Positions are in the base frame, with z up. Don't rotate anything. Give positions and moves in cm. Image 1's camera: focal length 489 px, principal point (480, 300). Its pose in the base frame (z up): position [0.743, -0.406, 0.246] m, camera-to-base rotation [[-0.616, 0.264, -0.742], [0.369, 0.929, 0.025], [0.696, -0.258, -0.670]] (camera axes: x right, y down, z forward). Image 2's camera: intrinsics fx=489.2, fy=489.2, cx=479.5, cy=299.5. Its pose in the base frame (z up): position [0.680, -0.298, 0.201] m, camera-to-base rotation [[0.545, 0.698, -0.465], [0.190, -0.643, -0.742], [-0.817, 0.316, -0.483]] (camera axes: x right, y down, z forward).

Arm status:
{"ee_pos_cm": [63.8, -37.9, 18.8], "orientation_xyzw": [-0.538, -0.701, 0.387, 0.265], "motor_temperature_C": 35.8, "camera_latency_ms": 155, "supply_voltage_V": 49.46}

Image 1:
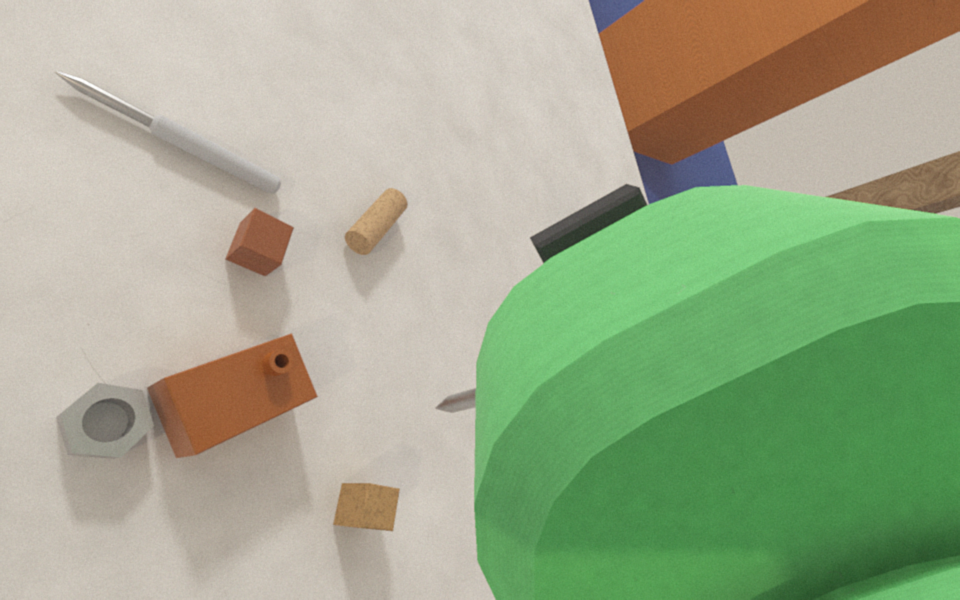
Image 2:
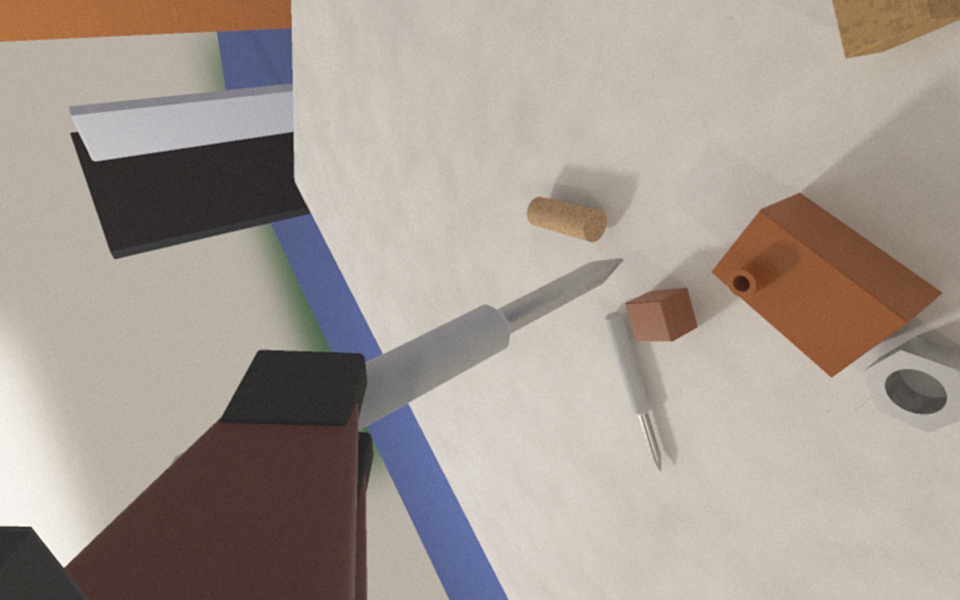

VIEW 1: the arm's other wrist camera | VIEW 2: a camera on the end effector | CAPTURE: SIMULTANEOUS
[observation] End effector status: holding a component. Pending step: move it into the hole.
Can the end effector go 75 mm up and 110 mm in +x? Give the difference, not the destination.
[11.0, 0.0, 7.5]

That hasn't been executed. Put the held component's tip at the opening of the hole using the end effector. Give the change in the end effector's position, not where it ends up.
[0.8, -3.5, -7.7]

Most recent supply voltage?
49.46 V
